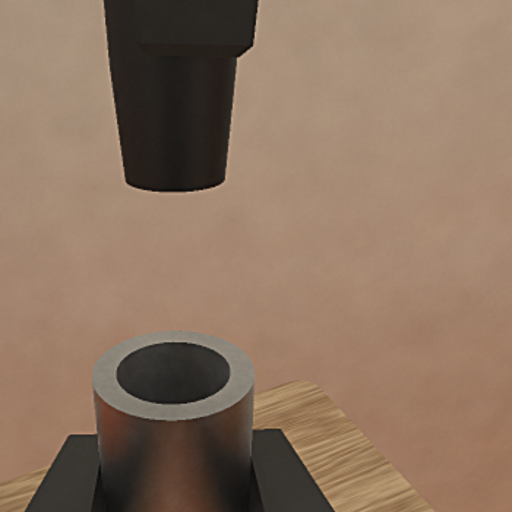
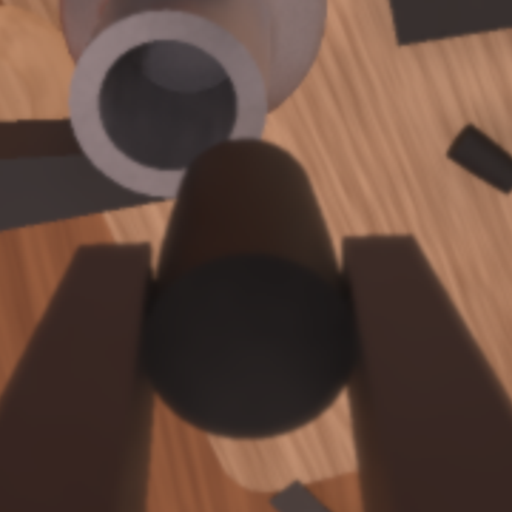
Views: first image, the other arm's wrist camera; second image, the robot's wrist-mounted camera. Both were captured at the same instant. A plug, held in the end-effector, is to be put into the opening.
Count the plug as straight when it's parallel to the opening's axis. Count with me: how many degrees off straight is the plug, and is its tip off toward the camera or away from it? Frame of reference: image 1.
2 degrees, toward the camera.
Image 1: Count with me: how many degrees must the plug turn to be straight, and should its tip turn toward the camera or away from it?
2 degrees, away from the camera.
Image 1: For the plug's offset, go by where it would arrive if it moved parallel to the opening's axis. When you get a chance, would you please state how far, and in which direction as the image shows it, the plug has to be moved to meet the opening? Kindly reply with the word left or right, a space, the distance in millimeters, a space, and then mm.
left 0.8 mm
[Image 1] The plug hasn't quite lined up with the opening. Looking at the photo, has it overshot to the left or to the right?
It has overshot to the right.
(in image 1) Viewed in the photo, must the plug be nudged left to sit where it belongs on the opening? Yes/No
Yes
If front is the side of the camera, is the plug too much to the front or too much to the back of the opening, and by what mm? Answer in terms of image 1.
Too much to the back, 8.9 mm.
